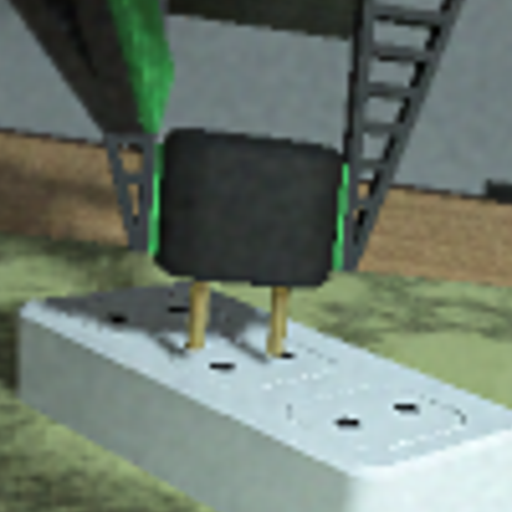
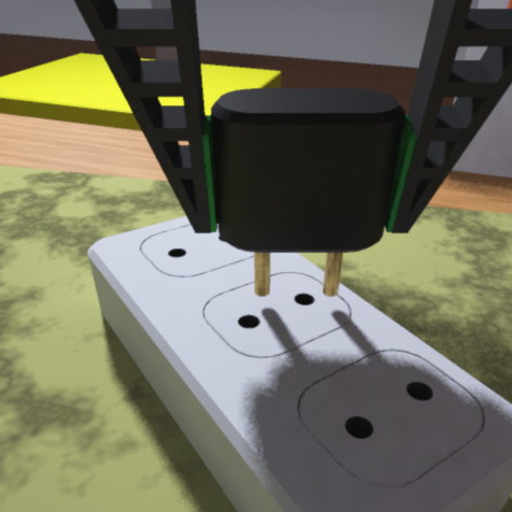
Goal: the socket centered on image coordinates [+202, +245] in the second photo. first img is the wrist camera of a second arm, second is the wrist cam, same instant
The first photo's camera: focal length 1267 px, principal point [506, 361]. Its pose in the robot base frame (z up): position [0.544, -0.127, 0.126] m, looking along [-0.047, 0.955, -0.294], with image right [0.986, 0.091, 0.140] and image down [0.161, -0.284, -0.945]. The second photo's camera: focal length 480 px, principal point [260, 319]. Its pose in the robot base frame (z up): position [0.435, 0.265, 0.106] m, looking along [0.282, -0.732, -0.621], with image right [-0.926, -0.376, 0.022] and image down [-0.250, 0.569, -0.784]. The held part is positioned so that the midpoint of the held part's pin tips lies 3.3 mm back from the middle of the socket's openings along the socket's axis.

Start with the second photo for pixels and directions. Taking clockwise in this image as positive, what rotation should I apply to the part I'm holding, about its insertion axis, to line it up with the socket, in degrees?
-34°
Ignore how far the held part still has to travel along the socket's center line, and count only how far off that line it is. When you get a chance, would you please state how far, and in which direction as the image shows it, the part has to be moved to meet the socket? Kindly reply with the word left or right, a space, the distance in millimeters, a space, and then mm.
left 28.5 mm
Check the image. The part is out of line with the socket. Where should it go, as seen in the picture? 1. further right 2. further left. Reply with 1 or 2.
2
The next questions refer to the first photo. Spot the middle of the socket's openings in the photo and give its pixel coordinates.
[377, 415]
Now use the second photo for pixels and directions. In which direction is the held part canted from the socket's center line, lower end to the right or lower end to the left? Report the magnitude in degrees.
right, 1 degree
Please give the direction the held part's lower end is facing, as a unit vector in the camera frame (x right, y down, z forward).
[0.00, 0.77, 0.64]
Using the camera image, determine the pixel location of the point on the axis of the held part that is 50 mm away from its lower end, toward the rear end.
[307, 104]
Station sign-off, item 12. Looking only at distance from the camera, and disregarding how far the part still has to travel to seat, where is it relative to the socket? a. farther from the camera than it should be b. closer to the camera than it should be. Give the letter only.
b
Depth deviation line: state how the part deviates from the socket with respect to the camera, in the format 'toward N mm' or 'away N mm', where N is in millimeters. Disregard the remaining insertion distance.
toward 32.2 mm
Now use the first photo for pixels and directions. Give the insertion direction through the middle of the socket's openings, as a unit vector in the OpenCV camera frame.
[-0.14, 0.95, 0.29]
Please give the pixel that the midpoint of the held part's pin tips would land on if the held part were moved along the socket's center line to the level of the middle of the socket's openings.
[233, 364]
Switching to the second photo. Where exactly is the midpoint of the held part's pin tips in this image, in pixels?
[296, 293]
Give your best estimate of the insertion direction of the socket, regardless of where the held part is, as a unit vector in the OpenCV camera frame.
[-0.02, 0.78, 0.62]
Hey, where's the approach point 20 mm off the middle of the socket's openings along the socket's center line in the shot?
[199, 188]
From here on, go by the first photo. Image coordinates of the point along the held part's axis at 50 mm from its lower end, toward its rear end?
[256, 144]
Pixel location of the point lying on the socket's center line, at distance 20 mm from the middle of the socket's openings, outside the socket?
[387, 331]
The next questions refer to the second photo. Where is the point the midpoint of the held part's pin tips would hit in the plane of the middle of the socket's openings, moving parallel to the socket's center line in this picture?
[295, 302]
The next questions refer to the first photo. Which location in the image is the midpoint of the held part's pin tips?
[234, 351]
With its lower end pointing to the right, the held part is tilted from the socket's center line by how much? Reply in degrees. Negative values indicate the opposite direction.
-1
